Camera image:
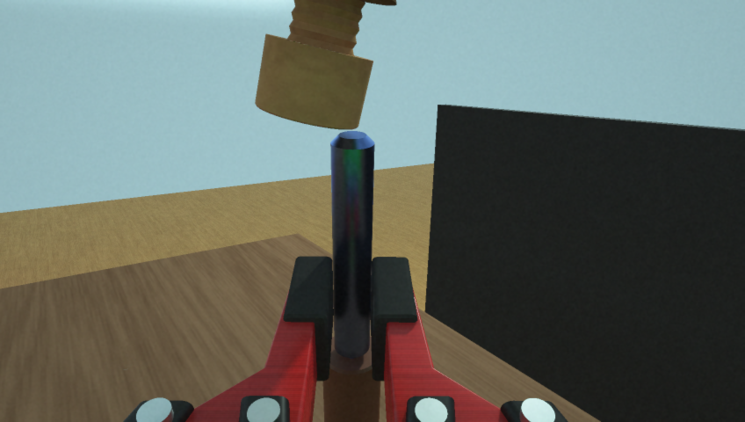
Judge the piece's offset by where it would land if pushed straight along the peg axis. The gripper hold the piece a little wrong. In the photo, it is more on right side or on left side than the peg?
Left side

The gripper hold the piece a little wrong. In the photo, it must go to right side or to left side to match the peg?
Right side

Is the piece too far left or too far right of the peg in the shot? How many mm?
Left, 8.6 mm

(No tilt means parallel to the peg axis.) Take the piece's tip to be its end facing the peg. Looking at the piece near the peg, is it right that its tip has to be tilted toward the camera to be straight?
No

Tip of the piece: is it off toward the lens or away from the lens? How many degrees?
Toward the lens, 6°

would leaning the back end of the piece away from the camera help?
no

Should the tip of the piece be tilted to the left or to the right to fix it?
The tip should be tilted to the right.

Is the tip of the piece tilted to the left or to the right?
The tip is tilted to the left.
